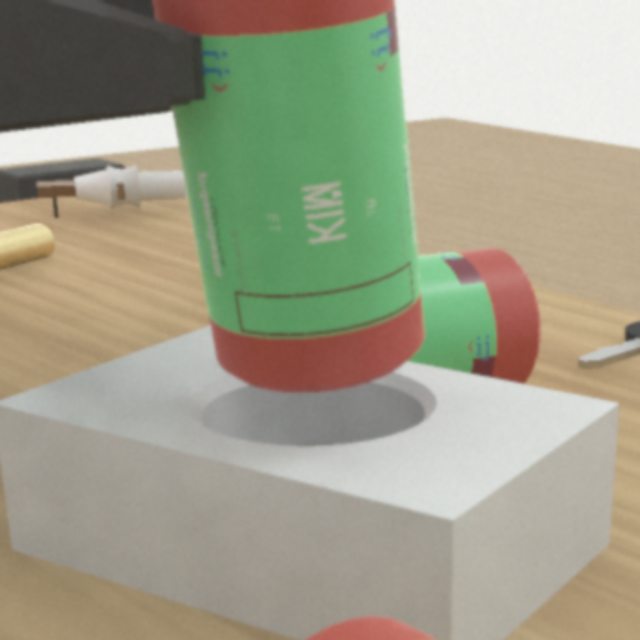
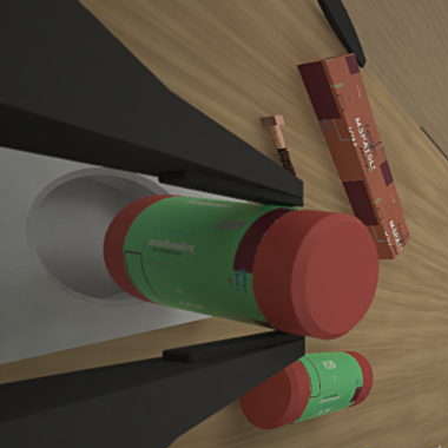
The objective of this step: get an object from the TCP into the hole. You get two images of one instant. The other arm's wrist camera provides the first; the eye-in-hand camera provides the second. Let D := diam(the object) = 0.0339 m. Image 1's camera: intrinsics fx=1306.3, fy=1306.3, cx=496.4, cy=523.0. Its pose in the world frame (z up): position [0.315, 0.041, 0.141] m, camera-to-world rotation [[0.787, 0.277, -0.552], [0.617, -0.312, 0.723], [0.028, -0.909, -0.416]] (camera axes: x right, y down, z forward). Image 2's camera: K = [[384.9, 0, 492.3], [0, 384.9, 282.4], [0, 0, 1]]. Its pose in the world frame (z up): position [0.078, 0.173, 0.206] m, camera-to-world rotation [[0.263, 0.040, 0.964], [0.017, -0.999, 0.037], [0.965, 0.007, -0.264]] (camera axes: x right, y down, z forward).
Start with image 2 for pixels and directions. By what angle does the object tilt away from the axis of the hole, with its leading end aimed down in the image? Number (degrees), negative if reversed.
-8

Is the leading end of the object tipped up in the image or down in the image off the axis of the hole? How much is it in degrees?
8° up

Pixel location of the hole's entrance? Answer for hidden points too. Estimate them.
(124, 238)

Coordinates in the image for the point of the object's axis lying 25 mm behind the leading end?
(228, 259)

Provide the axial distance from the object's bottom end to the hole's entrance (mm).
10.1

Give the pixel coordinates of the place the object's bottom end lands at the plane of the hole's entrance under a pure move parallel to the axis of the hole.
(142, 249)

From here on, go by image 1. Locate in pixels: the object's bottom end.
(322, 354)

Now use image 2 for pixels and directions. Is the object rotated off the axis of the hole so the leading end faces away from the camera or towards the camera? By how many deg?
1° away

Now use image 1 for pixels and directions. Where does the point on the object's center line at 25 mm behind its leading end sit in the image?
(302, 203)

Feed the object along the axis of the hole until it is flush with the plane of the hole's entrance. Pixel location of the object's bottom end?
(324, 412)

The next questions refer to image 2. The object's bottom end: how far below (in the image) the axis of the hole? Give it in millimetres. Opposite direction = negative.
3.6

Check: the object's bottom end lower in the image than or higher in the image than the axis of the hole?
lower

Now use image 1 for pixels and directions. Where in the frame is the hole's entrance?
(313, 401)

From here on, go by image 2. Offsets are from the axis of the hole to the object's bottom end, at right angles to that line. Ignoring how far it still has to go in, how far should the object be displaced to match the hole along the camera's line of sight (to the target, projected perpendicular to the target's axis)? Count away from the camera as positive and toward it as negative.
-4.6 mm

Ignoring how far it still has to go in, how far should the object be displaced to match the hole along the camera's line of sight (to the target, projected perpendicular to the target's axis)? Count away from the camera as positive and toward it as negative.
-4.6 mm

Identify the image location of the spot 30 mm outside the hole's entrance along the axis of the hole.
(199, 236)

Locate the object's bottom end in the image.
(166, 249)

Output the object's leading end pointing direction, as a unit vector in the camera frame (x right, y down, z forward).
[-0.95, -0.14, 0.27]

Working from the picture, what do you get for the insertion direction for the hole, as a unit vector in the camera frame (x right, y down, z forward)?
[-0.96, -0.01, 0.26]

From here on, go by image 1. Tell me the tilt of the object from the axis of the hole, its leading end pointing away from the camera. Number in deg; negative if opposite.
5

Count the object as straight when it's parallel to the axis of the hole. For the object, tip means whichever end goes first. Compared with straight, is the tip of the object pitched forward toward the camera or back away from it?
The tip is pitched back away from the camera.

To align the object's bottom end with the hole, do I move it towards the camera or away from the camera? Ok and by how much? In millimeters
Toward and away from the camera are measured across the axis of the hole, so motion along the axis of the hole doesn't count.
5.6 mm away

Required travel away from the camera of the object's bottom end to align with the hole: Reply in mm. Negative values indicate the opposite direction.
5.6

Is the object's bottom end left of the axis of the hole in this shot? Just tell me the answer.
no
